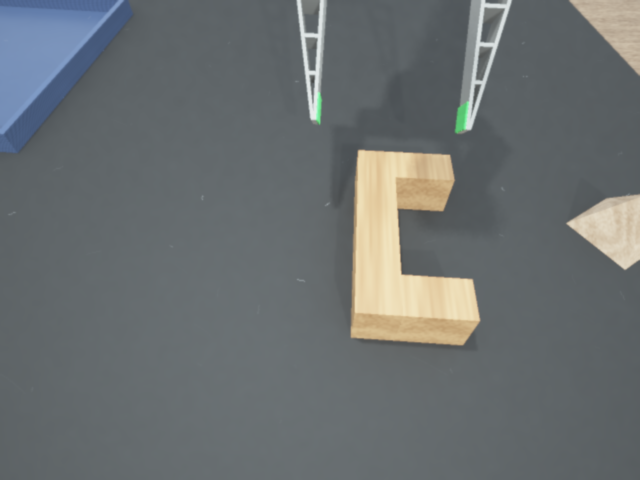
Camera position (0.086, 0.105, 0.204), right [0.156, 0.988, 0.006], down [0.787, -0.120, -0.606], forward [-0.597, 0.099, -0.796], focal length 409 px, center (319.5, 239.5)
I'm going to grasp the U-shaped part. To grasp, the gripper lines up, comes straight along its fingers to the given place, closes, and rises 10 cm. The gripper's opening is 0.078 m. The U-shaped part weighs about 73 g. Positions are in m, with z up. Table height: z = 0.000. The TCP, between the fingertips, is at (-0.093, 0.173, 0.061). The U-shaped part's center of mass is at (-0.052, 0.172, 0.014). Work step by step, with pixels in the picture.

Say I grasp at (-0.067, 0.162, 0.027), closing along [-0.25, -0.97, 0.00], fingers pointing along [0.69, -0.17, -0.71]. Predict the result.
Open fingertips: (307, 200) and (442, 210)
Their height above the table: 0.027 m
Way in: clear.
The fingers overlap it by 0.011 m from their tips.
Width at the pads: 0.022 m
Once gripped, the pads press on it head-on.
Weight: about 73 g
Center of mass: (393, 236)
The pads can hold that.
Answer: It's held firmly, and lifts cleanly.
